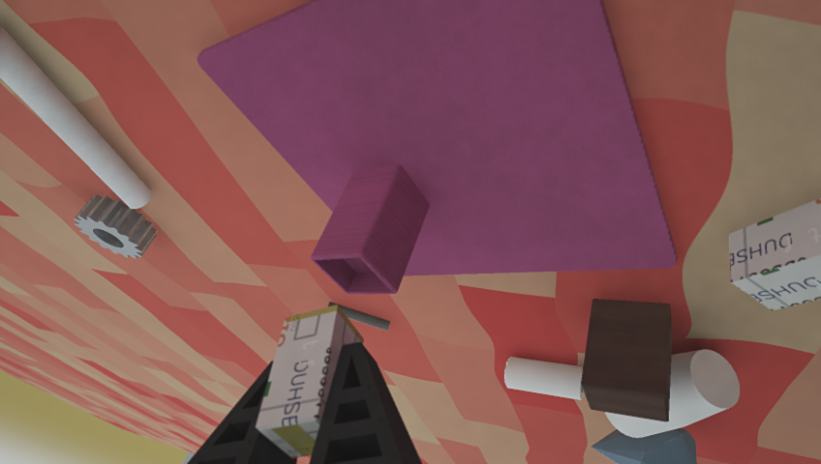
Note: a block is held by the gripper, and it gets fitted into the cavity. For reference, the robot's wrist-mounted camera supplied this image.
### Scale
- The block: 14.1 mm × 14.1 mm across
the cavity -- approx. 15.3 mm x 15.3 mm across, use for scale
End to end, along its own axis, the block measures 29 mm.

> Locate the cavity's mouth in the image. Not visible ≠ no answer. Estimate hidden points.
[353, 276]
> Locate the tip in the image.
[325, 326]
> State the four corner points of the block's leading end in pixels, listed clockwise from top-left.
[289, 316], [337, 304], [361, 336], [315, 346]
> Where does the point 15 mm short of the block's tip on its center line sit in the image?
[315, 380]
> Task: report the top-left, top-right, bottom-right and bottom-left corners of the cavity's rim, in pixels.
[314, 260], [359, 257], [392, 292], [347, 292]
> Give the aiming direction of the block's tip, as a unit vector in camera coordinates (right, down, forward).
[0.04, -0.67, 0.74]
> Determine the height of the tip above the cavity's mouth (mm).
15 mm
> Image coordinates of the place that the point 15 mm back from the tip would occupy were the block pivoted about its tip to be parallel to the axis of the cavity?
[300, 384]
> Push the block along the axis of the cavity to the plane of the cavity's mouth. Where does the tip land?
[347, 276]
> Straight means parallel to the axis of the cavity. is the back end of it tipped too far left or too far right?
right
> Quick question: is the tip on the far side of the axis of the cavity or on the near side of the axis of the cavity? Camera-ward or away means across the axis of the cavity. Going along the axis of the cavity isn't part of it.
far side
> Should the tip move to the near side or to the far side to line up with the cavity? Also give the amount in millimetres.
near side, 2 mm
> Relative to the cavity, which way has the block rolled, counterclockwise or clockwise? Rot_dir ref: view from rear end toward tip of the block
clockwise
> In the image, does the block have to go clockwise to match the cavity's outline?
No.
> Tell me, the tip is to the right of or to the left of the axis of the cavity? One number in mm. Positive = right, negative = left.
-1
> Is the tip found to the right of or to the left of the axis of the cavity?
left
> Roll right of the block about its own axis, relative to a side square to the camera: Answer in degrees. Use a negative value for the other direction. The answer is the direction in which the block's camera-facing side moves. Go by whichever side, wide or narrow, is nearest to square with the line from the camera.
-35
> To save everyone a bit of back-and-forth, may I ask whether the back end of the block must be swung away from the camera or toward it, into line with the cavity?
Away
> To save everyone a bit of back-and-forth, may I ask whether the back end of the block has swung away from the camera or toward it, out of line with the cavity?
Toward
